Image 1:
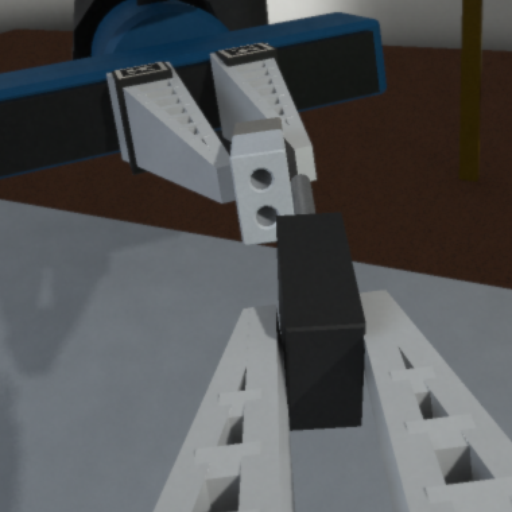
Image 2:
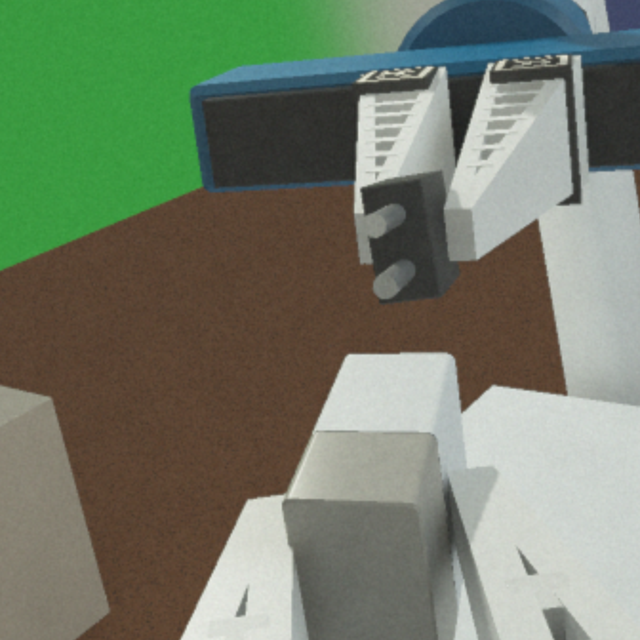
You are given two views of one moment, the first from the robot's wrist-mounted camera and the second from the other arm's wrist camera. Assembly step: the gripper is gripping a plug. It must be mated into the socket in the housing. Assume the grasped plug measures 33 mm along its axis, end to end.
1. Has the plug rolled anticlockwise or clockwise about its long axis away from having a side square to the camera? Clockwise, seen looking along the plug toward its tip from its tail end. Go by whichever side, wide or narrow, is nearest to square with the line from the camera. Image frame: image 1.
Clockwise

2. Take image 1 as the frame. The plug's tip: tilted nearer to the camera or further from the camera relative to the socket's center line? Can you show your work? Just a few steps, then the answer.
Tip at (300, 202)
30 mm back along its center line: (322, 358)
If it were straight, that would be at (317, 305)
The difference has a component of 57.8 px further from the camera
At about 7.64 px/mm, that's 57.8 / 7.64 = 7.6 mm
Its tail end leans asin(7.6 / 30) = 15° that way, so its tip points nearer to the camera
So: Nearer

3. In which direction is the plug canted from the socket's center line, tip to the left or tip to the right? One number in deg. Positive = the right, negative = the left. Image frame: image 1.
0

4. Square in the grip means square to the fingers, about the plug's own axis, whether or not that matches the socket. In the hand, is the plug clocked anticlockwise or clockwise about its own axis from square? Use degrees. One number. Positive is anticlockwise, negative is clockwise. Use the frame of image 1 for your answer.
-6

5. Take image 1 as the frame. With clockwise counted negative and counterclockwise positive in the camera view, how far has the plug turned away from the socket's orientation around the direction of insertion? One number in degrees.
-6°

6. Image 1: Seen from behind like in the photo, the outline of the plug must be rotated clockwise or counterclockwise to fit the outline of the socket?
counterclockwise

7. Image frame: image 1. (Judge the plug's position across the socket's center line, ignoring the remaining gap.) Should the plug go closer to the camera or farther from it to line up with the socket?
Farther

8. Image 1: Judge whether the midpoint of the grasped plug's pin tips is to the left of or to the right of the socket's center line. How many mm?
Right, 6.4 mm

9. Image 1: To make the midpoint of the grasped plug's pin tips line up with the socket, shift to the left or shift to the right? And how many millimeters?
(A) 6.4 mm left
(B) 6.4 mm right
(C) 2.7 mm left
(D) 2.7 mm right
A
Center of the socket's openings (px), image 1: (264, 198)
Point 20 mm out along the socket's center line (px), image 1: (265, 244)
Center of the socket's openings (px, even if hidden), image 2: (409, 435)
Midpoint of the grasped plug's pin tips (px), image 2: (379, 256)
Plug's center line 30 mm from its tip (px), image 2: (420, 228)
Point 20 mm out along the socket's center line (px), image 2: (434, 343)
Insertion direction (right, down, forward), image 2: [-0.24, 0.28, -0.93]
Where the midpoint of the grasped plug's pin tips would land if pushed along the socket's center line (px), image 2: (333, 355)
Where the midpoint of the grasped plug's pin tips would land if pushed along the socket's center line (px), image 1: (291, 150)

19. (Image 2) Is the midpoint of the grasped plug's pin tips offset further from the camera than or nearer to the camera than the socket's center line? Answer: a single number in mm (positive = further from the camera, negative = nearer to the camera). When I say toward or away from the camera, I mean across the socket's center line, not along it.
-5.6

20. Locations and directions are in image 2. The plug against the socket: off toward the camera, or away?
toward the camera
